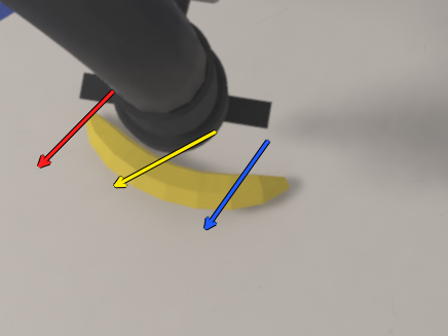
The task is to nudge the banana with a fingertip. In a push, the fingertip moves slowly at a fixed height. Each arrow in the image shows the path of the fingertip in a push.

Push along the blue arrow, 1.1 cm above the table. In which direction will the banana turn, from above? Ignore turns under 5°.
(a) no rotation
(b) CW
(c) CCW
b
